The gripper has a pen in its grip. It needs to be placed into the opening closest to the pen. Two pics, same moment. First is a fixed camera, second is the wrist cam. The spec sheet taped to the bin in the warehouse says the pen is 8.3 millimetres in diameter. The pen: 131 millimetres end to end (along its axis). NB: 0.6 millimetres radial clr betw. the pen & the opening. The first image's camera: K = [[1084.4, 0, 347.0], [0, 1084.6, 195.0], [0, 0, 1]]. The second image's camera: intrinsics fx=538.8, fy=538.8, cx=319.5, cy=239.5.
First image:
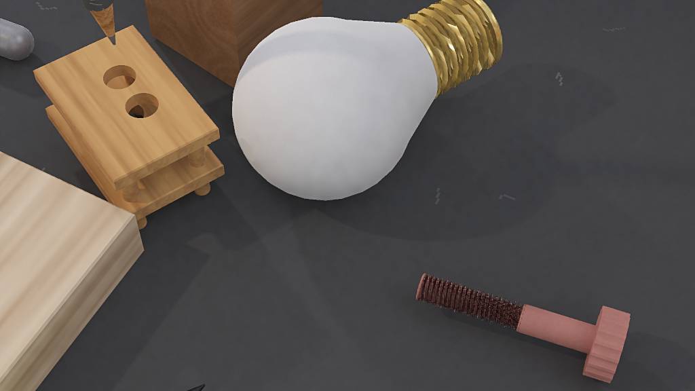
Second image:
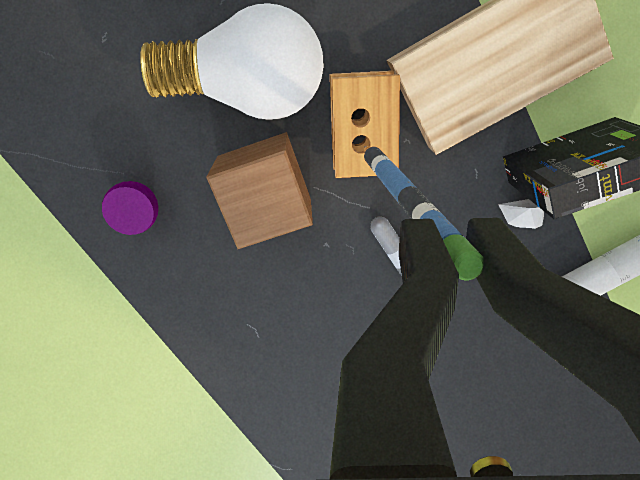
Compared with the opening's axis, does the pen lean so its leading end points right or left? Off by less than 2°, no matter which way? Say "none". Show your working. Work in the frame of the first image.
Leading end at x=114, y=44
10 mm back along its center line: x=105, y=19
If it were straight, that would be at x=108, y=17
The difference has a component of 3.1 px left
At about 3.78 px/mm, that's 3.1 / 3.78 = 0.8 mm
Its rear end leans asin(0.8 / 10) = 5° that way, so its leading end points right
So: right
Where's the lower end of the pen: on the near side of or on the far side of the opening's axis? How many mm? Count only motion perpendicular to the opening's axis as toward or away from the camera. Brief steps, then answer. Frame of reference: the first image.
The first image: leading end at x=114, y=44, opening at x=119, y=77
The second image: leading end at x=365, y=146, opening at x=361, y=144
Let g be the gap along the axis, d the offset away from the first image's camera, and s the offset to the right in the first image
s ≈ 0.7 mm
In the first image it looks 9.1 mm out along the axis: 0.69 g + 0.72 d = 9.1
In the second image it looks 1.2 mm across the axis (right is positive): -0.69 d - 0.73 s = 1.2
Solving: g = 15.8 mm, d = -2.5 mm
So: 2.5 mm to the near side
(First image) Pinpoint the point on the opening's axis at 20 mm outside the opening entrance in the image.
x=108, y=27
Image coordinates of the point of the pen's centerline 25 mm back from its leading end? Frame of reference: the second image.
x=377, y=160
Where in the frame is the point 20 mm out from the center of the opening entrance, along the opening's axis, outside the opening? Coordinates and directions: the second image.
x=365, y=154
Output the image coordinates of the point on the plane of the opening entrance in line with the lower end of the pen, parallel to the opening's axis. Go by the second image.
x=361, y=139
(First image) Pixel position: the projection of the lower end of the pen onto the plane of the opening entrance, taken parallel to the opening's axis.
x=123, y=82
